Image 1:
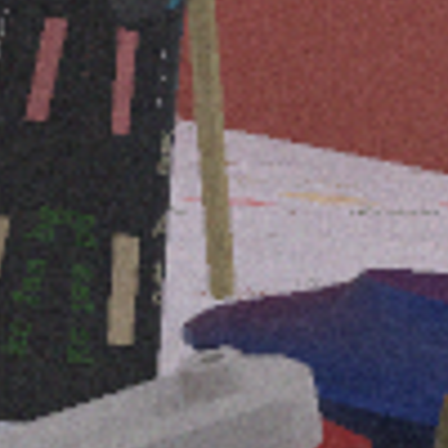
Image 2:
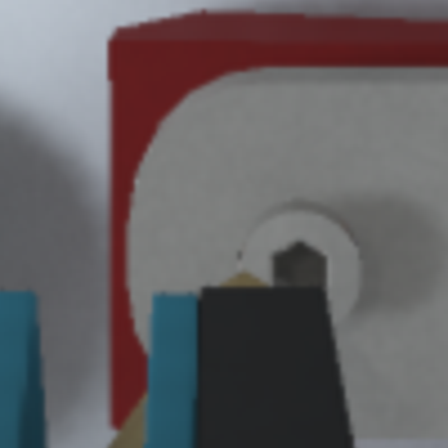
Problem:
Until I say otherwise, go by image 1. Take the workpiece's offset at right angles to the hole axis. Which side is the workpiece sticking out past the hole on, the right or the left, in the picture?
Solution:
right

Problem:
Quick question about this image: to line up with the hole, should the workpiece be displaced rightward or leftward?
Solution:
It should be displaced leftward.

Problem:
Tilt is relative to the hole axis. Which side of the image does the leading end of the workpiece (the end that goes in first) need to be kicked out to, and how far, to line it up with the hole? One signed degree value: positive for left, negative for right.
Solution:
-7°

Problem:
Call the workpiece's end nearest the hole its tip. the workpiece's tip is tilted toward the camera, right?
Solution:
yes

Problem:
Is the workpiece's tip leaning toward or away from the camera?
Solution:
It's leaning toward the camera.

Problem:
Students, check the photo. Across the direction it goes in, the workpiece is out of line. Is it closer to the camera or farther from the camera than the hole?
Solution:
Farther

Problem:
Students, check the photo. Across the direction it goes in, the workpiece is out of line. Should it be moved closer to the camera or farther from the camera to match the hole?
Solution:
Closer

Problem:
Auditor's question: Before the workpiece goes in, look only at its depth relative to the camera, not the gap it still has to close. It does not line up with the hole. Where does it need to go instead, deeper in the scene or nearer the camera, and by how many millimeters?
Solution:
Nearer the camera, 1.3 mm
